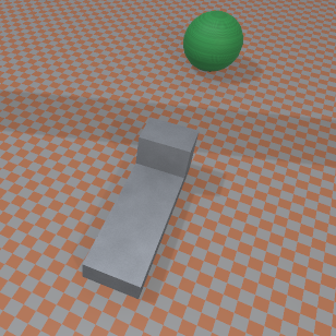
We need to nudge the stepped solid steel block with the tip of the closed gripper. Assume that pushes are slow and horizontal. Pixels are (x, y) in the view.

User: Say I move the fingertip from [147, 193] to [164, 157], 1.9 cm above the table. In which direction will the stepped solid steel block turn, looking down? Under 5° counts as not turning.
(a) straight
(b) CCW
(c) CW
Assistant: a
